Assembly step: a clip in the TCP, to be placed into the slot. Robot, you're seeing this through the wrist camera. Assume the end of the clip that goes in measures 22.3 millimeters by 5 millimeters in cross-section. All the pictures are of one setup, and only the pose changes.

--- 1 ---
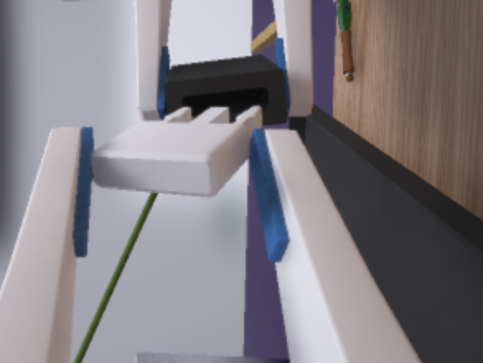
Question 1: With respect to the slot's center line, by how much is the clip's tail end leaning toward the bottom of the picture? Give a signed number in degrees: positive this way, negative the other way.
5
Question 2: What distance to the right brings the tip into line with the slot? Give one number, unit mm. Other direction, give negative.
1.9
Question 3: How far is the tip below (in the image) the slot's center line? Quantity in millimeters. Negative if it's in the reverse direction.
0.4
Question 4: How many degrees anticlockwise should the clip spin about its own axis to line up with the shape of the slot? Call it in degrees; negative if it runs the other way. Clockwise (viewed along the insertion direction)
1
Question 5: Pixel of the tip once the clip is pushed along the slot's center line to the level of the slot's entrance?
(217, 103)
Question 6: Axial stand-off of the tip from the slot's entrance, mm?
Can't tell exactly from nearly end-on: probably 10 to 26 mm. A look from the side would help.

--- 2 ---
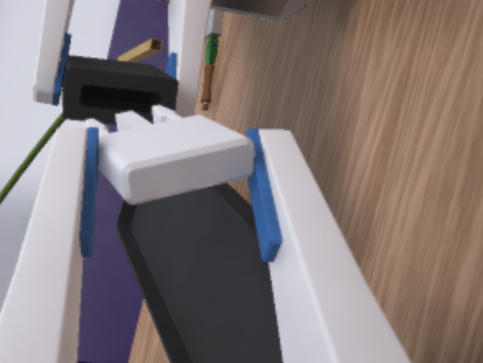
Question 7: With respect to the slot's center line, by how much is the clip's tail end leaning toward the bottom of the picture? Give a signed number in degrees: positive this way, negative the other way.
1
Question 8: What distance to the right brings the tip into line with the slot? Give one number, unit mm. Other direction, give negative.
1.2
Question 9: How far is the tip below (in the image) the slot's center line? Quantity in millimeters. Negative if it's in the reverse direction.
2.6
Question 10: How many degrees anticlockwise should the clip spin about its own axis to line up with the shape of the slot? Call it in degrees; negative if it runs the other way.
-15
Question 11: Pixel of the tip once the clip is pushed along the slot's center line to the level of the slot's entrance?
(116, 108)
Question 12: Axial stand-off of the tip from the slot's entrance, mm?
Can't tell exactly from nearly end-on: probably 11 to 27 mm. A look from the side would help.

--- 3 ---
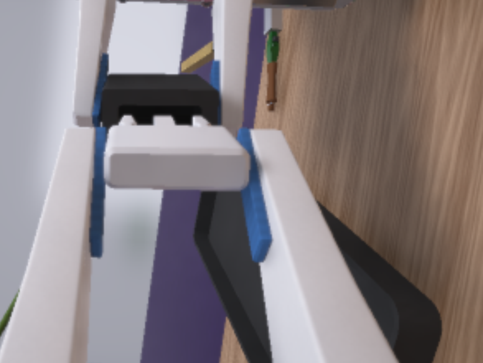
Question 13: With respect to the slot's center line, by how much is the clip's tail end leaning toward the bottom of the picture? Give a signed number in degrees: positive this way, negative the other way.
0
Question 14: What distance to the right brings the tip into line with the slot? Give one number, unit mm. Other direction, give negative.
0.0
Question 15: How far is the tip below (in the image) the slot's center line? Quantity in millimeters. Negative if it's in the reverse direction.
0.0
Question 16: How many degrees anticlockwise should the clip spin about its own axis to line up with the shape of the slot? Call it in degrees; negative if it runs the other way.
0
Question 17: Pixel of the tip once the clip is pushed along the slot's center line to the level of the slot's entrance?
(159, 116)
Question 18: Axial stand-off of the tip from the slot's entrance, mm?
Can't tell exactly from nearly end-on: probably 5 to 21 mm. A look from the side would help.

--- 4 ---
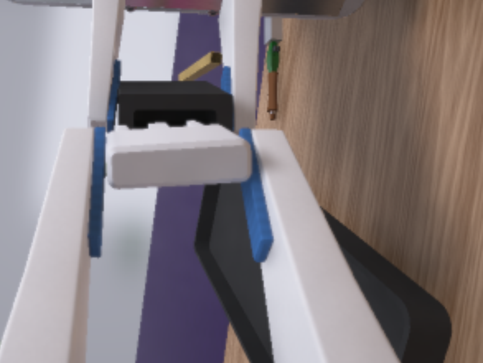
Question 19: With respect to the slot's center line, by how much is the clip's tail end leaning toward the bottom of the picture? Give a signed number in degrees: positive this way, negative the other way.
-3
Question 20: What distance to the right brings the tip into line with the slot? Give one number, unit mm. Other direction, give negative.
6.1
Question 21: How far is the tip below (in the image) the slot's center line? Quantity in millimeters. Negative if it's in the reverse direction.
0.6
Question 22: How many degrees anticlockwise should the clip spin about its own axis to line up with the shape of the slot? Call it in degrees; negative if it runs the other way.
-4
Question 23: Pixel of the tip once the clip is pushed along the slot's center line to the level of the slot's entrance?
(153, 122)
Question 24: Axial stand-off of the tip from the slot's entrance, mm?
Can't tell exactly from nearly end-on: probably 7 to 23 mm. A look from the side would help.

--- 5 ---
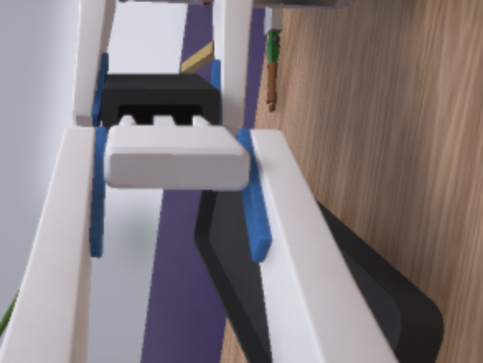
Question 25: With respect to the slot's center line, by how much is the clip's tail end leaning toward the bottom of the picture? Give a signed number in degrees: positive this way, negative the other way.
0
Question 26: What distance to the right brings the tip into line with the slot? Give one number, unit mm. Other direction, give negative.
0.0
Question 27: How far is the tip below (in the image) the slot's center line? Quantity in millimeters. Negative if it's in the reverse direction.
0.4
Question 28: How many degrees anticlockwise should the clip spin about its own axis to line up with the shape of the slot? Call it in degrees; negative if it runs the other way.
0
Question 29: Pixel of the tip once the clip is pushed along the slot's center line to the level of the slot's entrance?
(159, 117)
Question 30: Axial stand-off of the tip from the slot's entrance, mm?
Can't tell exactly from nearly end-on: probably 4 to 20 mm. A look from the side would help.

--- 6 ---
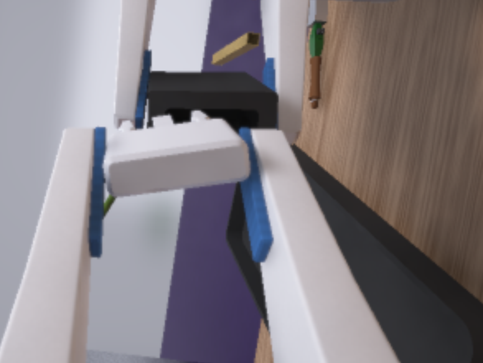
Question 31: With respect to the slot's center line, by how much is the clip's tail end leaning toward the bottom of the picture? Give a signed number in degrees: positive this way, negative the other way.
-1
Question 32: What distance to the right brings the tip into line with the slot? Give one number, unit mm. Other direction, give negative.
12.4
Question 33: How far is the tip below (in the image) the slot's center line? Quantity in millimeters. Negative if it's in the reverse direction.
1.2
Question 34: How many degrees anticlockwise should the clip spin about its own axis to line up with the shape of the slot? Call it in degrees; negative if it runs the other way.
-9
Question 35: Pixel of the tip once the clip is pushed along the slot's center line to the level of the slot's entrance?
(162, 124)
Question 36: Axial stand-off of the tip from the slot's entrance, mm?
Can't tell exactly from nearly end-on: probably 0 to 8 mm. A look from the side would help.

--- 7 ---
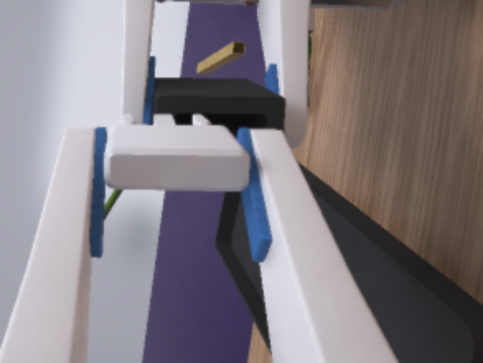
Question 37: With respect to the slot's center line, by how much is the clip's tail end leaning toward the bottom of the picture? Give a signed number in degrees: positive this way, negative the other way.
1
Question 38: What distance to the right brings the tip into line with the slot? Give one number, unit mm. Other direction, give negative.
15.0
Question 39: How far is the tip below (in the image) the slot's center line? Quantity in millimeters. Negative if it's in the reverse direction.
-0.6
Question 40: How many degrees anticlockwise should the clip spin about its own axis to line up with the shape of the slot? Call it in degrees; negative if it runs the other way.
0
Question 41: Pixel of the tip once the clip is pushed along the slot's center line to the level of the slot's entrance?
(161, 122)
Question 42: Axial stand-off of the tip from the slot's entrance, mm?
Can't tell exactly from nearly end-on: probably 0 to 9 mm. A look from the side would help.

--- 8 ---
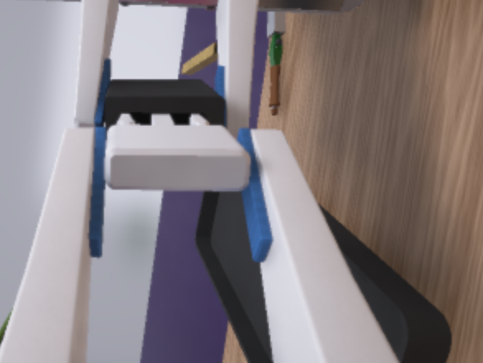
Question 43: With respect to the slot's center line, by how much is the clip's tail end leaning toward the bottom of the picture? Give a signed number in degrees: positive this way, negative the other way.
1
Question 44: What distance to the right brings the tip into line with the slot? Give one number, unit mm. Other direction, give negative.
1.5
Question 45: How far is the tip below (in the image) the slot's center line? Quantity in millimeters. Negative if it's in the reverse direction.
-1.9
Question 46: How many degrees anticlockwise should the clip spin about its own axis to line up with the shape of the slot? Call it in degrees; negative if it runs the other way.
0
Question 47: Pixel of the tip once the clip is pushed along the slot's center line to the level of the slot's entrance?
(158, 117)
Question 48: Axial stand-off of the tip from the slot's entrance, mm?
Can't tell exactly from nearly end-on: probably 1 to 17 mm. A look from the side would help.
